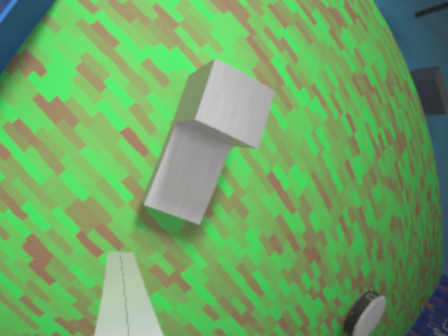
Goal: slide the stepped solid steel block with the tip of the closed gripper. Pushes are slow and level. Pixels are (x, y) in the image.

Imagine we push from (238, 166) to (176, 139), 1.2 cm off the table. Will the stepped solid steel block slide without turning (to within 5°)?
No.
